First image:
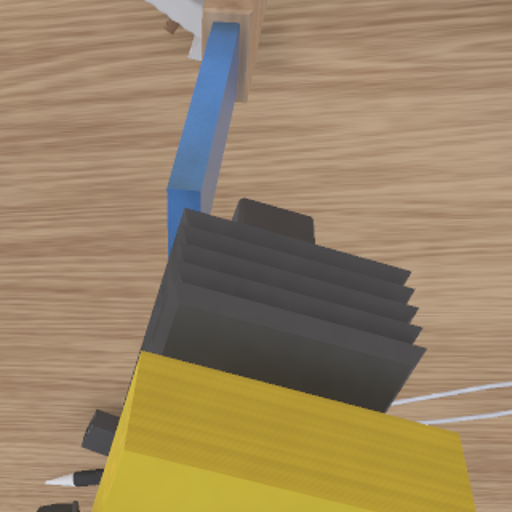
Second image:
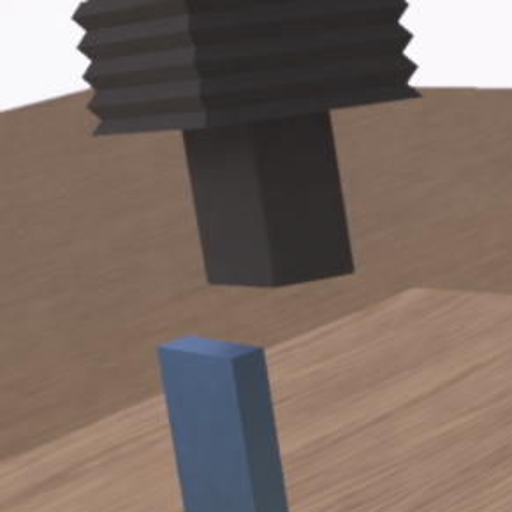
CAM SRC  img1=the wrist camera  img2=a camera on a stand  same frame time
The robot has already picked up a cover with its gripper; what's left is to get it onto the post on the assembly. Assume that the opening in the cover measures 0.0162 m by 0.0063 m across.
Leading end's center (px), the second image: (280, 278)
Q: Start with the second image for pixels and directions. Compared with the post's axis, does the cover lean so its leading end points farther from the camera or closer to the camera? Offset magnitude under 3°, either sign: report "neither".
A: Closer
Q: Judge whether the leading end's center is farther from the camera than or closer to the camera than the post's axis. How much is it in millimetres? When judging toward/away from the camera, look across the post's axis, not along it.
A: Farther, 7.3 mm
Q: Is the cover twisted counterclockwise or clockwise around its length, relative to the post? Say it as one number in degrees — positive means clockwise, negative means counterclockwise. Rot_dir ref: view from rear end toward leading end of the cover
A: 15
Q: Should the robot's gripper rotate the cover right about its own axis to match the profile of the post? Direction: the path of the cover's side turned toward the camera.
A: Yes
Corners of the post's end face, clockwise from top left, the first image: (166, 188), (200, 191), (199, 265), (168, 262)
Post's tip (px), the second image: (209, 347)
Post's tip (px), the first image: (183, 228)
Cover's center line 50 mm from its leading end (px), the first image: (247, 490)
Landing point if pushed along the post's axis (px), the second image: (286, 323)
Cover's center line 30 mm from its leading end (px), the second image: (244, 59)
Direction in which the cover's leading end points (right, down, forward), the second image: [0.12, 0.97, 0.22]
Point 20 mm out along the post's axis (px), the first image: (164, 307)
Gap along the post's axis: 6.4 mm
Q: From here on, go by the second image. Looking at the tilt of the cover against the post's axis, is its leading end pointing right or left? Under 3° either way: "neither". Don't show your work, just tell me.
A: neither
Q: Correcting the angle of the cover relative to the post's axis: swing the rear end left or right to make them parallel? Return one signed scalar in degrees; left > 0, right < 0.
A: -1
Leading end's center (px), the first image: (254, 263)
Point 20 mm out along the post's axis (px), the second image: (186, 201)
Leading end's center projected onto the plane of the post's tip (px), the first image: (258, 239)
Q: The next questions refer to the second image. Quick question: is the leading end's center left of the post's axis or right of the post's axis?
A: Right
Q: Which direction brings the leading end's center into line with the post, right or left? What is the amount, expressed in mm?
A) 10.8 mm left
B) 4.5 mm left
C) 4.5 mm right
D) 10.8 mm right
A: A
